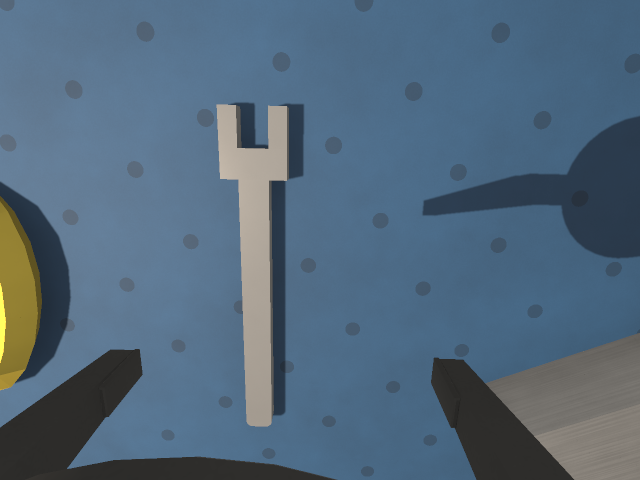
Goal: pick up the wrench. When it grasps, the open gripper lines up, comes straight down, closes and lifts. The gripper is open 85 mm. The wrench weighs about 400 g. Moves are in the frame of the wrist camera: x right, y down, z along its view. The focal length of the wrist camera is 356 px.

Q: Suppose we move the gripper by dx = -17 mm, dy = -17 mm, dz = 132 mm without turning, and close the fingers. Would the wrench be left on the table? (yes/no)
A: no

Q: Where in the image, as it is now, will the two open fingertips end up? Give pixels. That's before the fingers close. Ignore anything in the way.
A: (215, 268) and (343, 271)

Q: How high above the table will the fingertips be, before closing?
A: 6 mm
